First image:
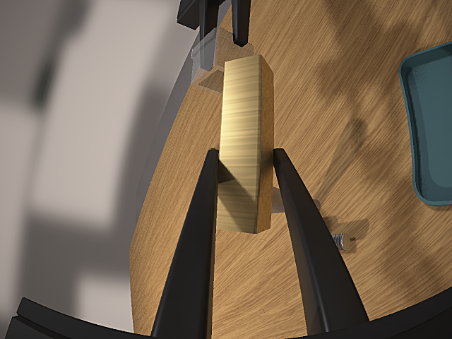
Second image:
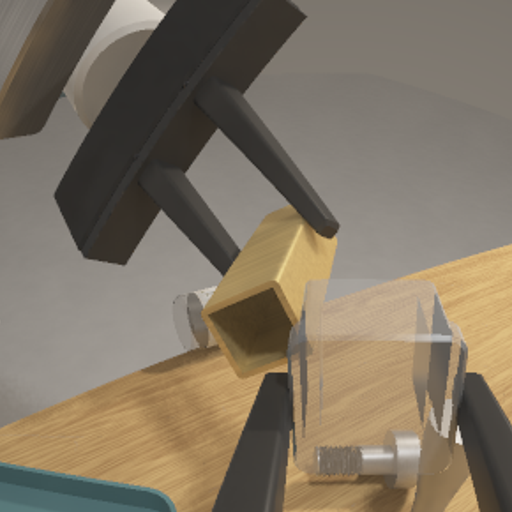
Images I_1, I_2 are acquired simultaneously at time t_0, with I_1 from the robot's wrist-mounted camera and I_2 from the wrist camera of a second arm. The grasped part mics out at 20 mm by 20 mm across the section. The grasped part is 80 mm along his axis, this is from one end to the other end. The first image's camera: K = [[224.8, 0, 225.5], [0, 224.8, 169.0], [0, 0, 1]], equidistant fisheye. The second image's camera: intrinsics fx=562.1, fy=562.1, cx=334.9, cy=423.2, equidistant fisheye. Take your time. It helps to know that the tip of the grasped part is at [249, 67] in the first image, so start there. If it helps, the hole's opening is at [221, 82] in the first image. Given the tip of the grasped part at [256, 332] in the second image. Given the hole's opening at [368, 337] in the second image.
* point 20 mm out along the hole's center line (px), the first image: [220, 112]
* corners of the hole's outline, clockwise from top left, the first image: [197, 84], [217, 69], [245, 81], [224, 94]
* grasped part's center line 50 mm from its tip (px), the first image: [247, 163]
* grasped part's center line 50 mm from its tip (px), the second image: [288, 257]
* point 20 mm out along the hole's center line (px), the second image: [364, 300]
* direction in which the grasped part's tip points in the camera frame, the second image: [-0.07, 0.59, -0.80]
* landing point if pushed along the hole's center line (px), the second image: [255, 337]
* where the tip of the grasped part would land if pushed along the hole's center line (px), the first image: [249, 64]
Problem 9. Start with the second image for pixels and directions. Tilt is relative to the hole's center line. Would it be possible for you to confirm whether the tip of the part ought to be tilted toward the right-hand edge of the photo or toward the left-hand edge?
It ought to be tilted toward the right-hand edge.
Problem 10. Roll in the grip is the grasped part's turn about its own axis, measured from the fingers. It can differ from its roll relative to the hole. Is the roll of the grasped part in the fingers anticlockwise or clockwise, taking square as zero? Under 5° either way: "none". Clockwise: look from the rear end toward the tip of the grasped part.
anticlockwise
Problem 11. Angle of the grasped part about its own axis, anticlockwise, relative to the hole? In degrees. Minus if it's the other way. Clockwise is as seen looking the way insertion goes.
-24
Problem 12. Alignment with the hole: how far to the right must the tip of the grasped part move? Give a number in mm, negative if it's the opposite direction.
25.0
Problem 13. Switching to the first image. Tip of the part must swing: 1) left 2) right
1
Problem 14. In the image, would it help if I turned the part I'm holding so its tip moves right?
No
